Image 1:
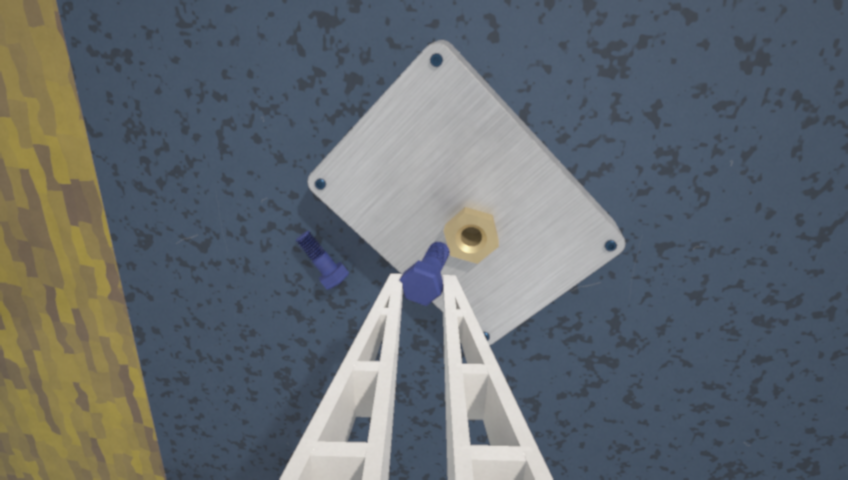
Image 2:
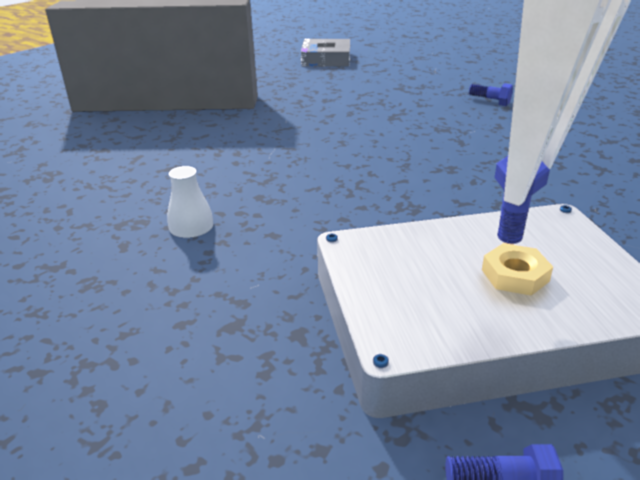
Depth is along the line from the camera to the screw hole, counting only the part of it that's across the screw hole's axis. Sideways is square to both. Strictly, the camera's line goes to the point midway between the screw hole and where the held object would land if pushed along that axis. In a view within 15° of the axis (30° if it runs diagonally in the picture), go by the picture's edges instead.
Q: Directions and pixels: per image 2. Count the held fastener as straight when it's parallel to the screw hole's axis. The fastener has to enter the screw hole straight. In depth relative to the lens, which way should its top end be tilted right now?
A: Away from the lens
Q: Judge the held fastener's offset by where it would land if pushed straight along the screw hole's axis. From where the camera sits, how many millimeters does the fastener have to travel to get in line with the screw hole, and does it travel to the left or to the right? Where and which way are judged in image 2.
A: 3.9 mm, to the right
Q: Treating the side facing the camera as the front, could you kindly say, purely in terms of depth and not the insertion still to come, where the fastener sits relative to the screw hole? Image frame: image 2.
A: In front of it
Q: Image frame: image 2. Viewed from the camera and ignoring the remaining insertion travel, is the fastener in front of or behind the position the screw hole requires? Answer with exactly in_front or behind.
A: in_front
